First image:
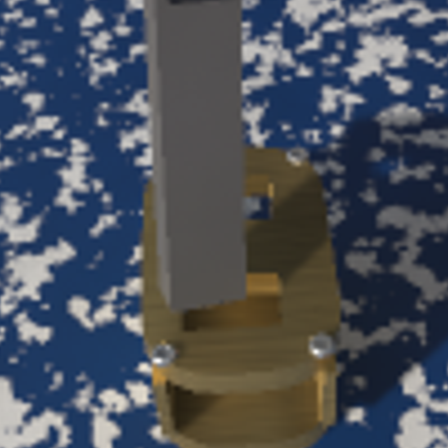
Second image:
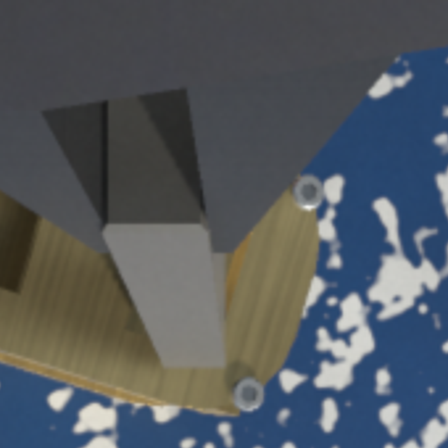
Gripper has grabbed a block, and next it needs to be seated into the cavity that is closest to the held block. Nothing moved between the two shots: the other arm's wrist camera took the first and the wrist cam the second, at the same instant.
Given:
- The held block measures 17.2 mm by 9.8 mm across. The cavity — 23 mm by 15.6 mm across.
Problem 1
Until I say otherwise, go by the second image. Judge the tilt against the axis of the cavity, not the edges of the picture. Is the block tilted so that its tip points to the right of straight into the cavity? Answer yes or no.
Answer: yes
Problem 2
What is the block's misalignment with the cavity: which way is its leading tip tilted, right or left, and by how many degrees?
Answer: Right, 17 degrees
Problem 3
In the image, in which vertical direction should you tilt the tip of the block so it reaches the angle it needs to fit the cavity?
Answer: Up
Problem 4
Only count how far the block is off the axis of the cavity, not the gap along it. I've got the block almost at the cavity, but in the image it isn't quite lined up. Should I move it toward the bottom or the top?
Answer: top
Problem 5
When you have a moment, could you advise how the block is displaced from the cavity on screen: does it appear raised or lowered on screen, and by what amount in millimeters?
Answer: Lowered, 6.2 mm
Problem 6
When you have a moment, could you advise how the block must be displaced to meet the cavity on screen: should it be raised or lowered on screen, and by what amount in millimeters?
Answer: Raised, 6.2 mm
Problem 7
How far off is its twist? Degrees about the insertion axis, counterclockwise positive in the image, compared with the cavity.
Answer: +16
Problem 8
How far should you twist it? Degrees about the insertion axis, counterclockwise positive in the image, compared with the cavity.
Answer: -16
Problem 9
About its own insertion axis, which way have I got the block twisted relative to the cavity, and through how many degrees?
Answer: Counterclockwise, through 16 degrees.
